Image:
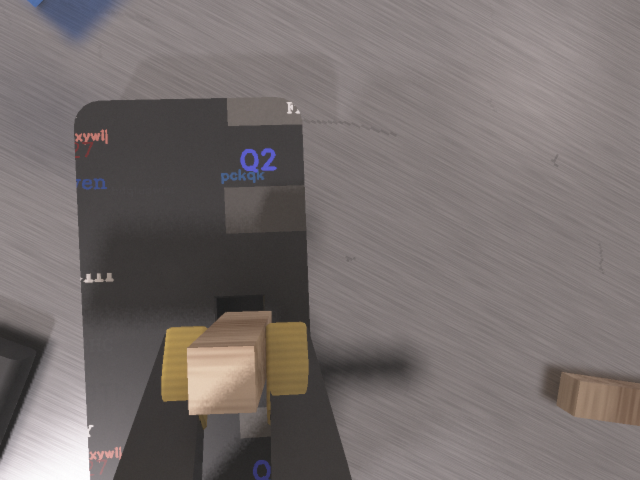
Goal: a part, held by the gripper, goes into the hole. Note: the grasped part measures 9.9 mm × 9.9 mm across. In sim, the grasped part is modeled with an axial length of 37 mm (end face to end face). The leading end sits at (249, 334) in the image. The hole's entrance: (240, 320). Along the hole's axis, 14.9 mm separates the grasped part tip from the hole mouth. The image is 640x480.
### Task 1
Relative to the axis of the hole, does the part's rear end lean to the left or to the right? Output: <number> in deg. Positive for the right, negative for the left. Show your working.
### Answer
Leading end at (249, 334)
30 mm back along its center line: (228, 368)
If it were straight, that would be at (237, 369)
The difference has a component of 9.4 px to the left
At about 6.27 px/mm, that's 9.4 / 6.27 = 1.5 mm
Its rear end leans asin(1.5 / 30) = 3° that way, so its leading end points to the right
=> -3
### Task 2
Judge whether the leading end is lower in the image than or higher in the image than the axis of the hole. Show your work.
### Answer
Leading end at (249, 334), hole at (240, 320)
Gap along the axis ≈ 14.9 mm
Pushed straight in, it lands at (252, 322)
Its miss has a component of 2.5 px toward the bottom of the picture
Scale that way ≈ 4.09 px/mm
Offset = 2.5 / 4.09 = 0.6 mm
=> Lower
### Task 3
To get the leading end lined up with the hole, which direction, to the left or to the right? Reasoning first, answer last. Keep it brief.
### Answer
Leading end at (249, 334), hole at (240, 320)
Gap along the axis ≈ 14.9 mm
Pushed straight in, it lands at (252, 322)
Its miss has a component of 12.3 px to the right
Scale that way ≈ 4.13 px/mm
Offset = 12.3 / 4.13 = 3.0 mm
=> Left
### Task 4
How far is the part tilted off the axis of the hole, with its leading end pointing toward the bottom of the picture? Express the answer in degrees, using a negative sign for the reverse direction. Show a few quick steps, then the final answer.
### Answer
Leading end at (249, 334)
30 mm back along its center line: (228, 368)
If it were straight, that would be at (237, 369)
The difference has a component of 0.9 px toward the top of the picture
At about 6.19 px/mm, that's 0.9 / 6.19 = 0.1 mm
Its rear end leans asin(0.1 / 30) = 0° that way
=> 0
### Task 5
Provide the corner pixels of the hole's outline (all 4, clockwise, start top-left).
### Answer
(216, 298), (262, 296), (264, 342), (217, 344)
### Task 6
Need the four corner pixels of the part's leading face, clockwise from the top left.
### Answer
(225, 312), (271, 310), (272, 356), (226, 358)
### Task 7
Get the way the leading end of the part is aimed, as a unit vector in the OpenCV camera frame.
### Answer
[-0.02, -0.01, 1.00]
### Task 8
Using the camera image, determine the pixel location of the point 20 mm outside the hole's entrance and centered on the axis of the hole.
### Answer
(233, 336)
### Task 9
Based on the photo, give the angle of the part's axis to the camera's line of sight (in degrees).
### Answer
12°
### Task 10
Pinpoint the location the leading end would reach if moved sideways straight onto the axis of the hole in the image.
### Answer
(235, 331)
